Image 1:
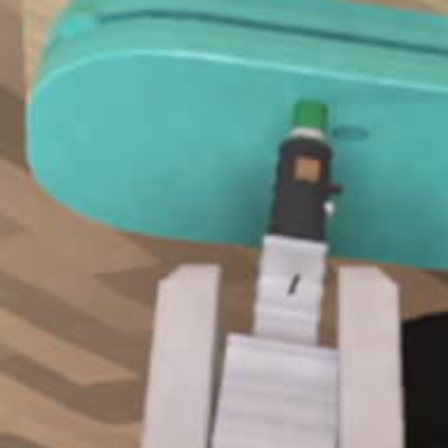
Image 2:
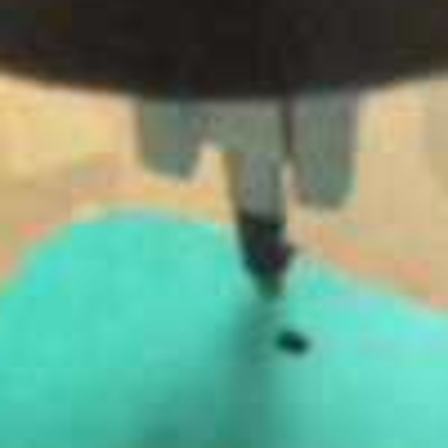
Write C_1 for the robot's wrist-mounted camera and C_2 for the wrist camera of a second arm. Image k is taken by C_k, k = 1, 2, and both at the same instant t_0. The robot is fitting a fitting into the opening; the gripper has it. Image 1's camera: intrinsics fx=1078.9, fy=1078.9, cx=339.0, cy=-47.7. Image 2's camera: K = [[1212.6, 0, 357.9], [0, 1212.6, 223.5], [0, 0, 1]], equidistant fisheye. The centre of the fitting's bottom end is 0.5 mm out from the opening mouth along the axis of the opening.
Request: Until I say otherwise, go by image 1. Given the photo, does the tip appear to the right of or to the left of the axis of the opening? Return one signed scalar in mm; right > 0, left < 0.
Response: -4.7

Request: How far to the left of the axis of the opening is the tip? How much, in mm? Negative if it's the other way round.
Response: 4.7

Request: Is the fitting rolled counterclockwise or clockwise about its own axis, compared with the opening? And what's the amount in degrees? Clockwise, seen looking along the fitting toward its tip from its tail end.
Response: Unclear from this view: somewhere between 24° clockwise and 9° counterclockwise. I'd look again from closer, or from another side.

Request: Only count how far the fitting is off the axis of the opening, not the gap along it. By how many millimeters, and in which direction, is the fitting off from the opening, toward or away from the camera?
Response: 6.4 mm toward the camera

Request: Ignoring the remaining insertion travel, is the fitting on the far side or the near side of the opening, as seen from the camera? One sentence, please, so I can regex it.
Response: It is on the near side.

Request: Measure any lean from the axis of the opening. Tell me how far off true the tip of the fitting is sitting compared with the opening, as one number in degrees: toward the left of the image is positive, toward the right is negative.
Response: -3°

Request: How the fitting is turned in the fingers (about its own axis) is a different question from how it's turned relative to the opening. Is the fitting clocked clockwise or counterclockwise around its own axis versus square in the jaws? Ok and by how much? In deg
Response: Unclear from this view: somewhere between 26° clockwise and 7° counterclockwise. I'd look again from closer, or from another side.
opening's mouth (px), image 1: x=350, y=133
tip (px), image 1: x=311, y=106
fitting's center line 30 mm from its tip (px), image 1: x=280, y=372
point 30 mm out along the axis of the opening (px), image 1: x=343, y=393
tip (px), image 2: x=270, y=288
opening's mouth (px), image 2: x=292, y=342
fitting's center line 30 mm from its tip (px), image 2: x=246, y=124
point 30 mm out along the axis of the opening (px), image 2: x=286, y=188
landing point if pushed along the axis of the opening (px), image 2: x=270, y=290
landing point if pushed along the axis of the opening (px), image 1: x=311, y=103
